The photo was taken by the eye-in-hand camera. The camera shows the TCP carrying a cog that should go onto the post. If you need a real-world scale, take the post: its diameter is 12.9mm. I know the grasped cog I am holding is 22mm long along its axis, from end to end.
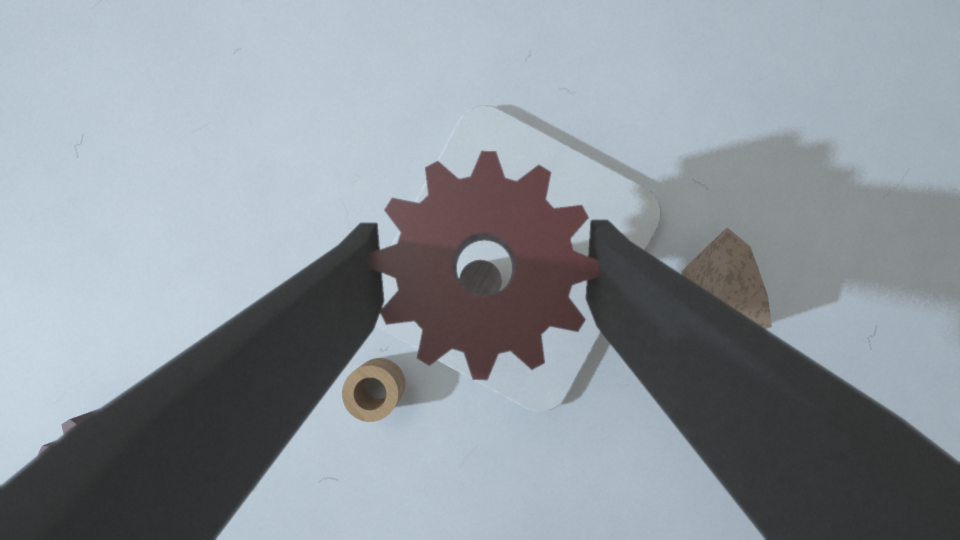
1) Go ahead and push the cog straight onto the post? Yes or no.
No. Swing the cog's back end 2° down in the image, pivoting on its leading end. Shift the cog 1.3 mm left and 3.9 mm down in the image. Then guide it straight on.

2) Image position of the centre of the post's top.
(480,281)

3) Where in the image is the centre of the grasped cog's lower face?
(484,268)

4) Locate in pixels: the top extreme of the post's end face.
(480,259)

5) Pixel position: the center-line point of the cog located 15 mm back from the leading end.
(484,265)

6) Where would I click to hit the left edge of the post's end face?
(459,281)

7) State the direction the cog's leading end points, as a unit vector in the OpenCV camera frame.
[0.00, 0.05, 1.00]

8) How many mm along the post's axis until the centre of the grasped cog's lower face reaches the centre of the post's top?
Unclear when looking along the axis: probably 0 to 14 mm. A look from the side would settle it.

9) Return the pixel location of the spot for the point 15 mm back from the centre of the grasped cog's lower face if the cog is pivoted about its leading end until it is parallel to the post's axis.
(484,267)

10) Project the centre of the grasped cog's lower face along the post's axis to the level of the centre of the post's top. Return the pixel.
(484,268)
